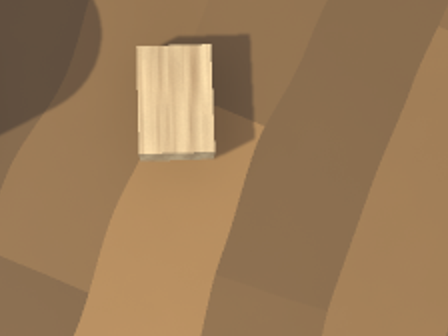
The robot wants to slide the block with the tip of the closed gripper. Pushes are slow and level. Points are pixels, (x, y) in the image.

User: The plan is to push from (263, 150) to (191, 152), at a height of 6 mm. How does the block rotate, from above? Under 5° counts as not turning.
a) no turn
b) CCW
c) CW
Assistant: c
